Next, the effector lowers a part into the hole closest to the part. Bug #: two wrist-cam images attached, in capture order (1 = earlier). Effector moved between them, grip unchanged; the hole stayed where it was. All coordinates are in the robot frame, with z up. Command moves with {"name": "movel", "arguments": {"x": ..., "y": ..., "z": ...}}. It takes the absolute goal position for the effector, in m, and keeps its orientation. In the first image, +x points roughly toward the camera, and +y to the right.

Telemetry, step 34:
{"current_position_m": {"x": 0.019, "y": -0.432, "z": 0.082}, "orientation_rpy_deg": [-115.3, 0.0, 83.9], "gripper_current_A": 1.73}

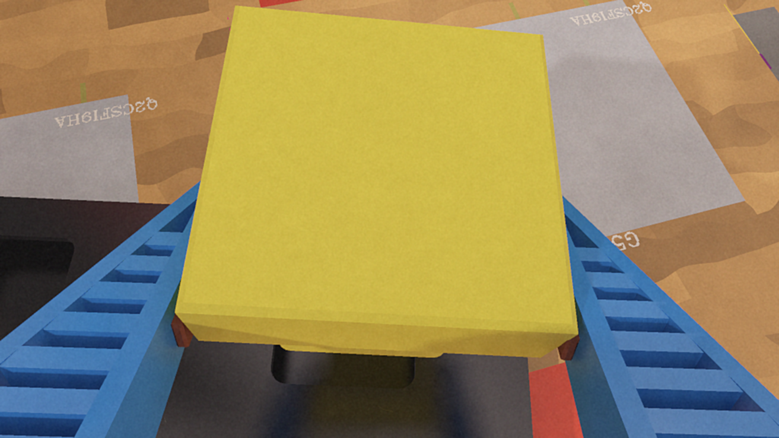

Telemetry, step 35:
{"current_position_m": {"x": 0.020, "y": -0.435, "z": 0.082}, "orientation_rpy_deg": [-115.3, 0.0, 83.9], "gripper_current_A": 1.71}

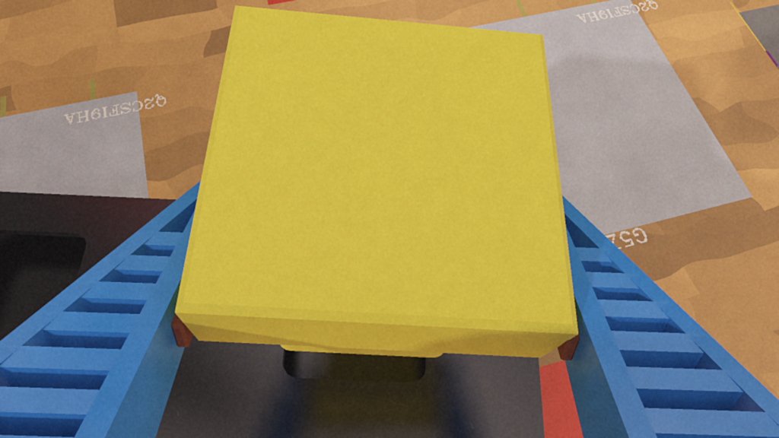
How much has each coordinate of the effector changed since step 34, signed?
{"x": 0.001, "y": -0.003, "z": 0.000}

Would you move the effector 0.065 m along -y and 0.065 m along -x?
{"name": "movel", "arguments": {"x": -0.045, "y": -0.500, "z": 0.082}}
